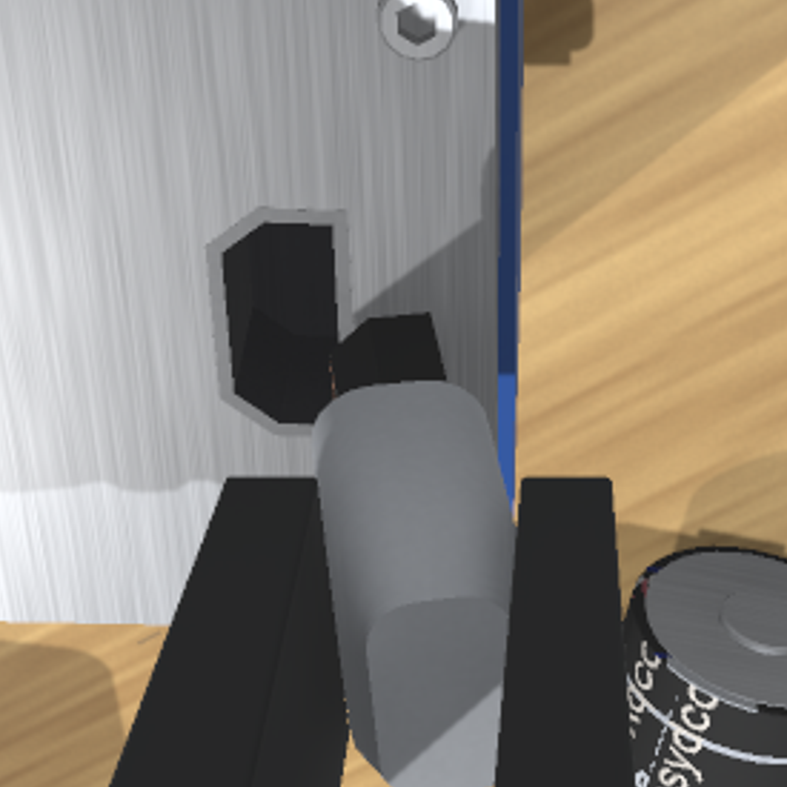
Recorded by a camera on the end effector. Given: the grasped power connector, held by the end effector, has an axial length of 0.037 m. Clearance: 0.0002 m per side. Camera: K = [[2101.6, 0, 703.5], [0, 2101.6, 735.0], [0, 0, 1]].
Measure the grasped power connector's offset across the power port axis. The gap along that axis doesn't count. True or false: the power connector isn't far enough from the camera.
False
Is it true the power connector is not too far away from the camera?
No
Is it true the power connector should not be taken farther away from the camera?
Yes
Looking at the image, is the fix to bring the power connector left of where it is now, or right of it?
The fix is to bring it left.
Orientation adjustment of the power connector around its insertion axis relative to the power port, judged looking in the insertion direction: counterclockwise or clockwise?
clockwise
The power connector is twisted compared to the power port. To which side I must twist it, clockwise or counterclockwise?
Clockwise
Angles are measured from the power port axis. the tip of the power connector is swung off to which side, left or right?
left
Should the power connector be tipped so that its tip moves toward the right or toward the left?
Its tip should move toward the right.
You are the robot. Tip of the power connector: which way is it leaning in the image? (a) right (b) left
b
